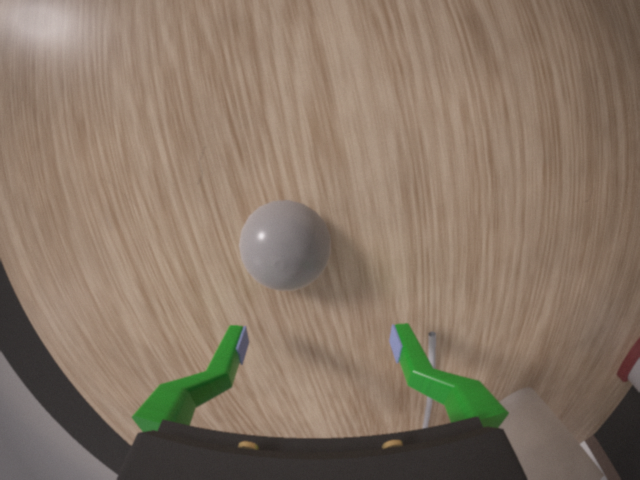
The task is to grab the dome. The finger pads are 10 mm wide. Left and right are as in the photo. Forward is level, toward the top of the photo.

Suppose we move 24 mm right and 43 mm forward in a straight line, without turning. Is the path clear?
No
